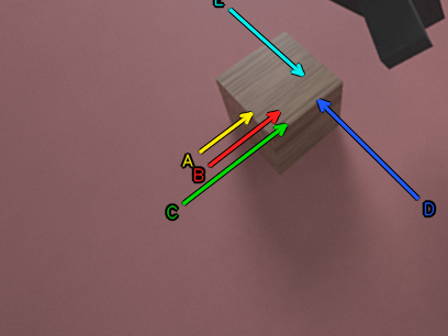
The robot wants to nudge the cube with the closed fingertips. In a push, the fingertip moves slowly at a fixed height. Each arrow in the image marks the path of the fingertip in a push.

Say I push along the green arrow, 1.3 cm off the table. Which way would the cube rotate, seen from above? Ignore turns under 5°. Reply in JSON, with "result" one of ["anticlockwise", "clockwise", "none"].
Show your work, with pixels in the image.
The push goes from (184, 203) to (285, 125).
In the image, it goes mostly right.
The center of mass is at (282, 103).
The push's line passes below the center of mass.
Pushing right, below the center of mass, turns it counterclockwise.
Answer: {"result": "anticlockwise"}
